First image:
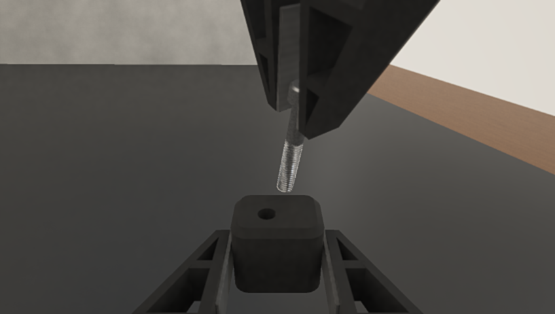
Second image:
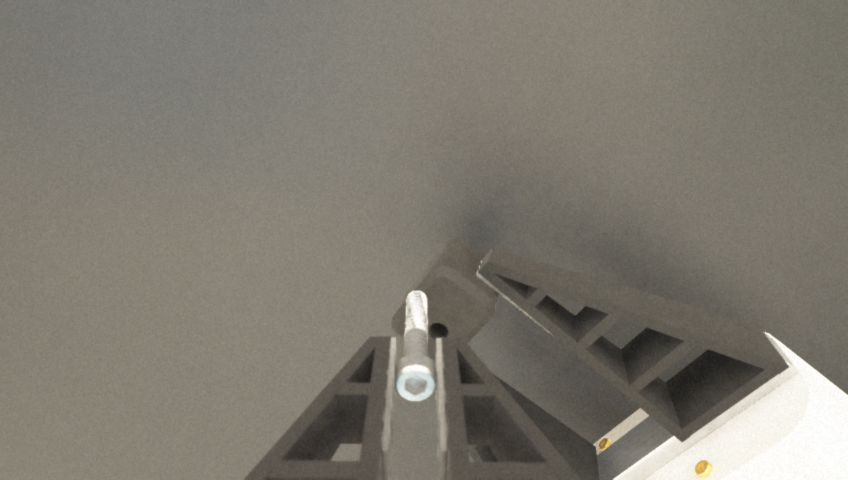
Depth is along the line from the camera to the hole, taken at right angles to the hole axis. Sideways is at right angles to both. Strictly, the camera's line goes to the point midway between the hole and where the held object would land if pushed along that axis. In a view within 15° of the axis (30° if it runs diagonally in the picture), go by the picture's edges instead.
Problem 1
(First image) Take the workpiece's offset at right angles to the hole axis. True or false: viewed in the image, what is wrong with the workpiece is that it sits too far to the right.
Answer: True

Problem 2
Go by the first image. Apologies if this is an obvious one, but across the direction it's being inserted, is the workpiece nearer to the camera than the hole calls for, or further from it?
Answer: further

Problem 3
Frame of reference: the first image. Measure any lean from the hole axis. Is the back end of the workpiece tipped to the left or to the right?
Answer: right

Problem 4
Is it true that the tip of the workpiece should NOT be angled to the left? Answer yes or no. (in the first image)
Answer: yes

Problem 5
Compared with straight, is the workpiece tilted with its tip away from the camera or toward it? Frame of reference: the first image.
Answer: It's tilted with its tip away from the camera.

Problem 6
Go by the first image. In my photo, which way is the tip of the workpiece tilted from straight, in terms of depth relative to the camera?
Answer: Away from the camera
